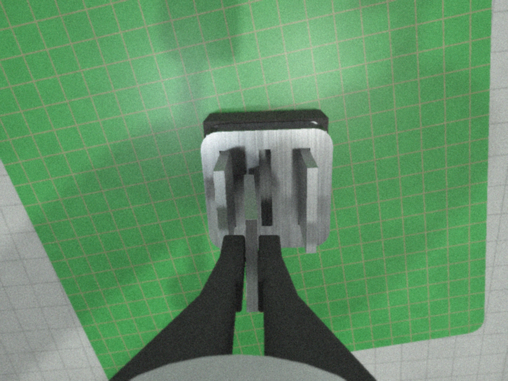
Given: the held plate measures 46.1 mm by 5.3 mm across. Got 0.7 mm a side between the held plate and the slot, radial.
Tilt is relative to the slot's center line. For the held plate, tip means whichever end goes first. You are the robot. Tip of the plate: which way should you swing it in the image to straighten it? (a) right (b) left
a
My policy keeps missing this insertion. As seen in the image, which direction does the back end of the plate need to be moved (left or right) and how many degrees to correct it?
Left, 3 degrees
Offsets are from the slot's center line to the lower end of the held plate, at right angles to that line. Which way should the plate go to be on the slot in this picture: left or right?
right
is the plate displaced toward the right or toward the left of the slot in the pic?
toward the left
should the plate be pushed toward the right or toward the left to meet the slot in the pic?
toward the right
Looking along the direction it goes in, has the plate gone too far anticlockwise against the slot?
No
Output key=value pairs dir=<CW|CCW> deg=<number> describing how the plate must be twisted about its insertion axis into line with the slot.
dir=CCW deg=2
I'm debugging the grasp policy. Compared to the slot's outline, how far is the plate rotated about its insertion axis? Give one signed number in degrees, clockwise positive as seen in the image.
2°
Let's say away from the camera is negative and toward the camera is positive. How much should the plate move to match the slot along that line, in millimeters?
+11.4 mm
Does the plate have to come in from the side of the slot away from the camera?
Yes
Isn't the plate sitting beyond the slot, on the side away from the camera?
Yes
